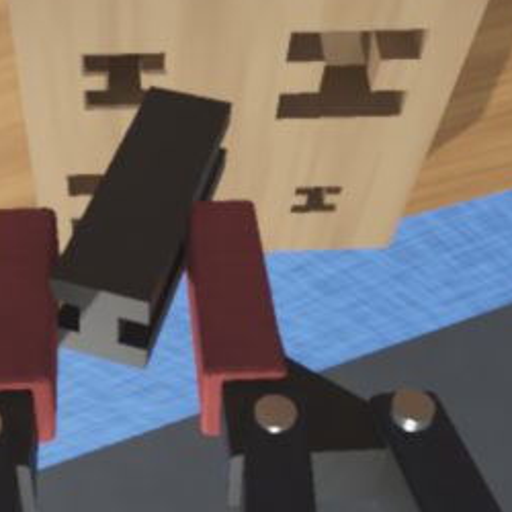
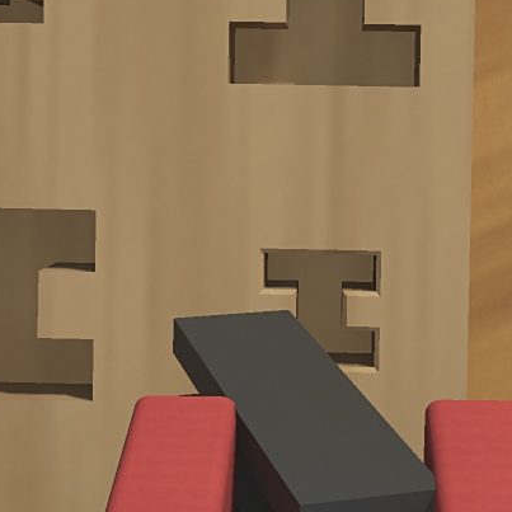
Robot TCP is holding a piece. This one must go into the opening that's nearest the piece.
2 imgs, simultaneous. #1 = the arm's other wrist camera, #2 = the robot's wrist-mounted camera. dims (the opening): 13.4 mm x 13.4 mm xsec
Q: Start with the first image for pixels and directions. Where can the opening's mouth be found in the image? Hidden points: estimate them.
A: [125, 82]
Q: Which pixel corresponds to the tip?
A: [188, 127]
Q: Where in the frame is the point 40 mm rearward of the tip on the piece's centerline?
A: [106, 308]
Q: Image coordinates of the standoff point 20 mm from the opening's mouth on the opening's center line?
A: [129, 179]
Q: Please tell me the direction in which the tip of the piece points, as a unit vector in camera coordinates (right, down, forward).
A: [0.29, -0.63, 0.72]
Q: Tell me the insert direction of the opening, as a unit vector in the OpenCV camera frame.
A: [-0.05, -0.83, 0.56]
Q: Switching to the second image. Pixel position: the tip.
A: [229, 369]
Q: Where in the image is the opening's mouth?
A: [319, 310]
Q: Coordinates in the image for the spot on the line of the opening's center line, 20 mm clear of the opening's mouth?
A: [317, 332]
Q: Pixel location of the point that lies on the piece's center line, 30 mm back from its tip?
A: [319, 495]
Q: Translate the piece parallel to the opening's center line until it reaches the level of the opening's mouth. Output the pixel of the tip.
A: [237, 351]
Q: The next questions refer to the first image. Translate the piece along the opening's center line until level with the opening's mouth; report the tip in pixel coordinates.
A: [183, 60]
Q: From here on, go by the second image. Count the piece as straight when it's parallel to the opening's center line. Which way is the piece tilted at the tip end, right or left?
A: Left
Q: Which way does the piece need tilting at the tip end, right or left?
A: Right
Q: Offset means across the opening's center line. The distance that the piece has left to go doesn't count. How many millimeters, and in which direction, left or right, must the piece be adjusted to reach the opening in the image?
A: 9.7 mm, right
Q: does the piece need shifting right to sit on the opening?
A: yes
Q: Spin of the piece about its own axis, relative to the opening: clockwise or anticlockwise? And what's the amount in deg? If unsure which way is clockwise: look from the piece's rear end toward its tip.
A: Anticlockwise, 1 degree
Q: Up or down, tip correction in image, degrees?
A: Down 14°
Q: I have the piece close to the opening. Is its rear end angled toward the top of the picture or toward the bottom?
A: Bottom
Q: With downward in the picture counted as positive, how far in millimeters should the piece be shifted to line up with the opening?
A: -4.9 mm
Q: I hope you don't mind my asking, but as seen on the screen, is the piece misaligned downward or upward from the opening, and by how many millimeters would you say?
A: Downward, 4.9 mm
